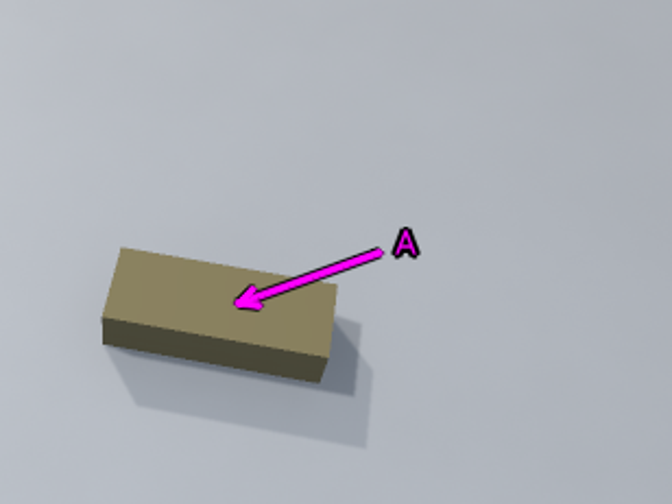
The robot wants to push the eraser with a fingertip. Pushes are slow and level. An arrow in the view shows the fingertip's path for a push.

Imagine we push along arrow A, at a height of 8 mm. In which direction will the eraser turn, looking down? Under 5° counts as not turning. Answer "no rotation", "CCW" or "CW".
CW
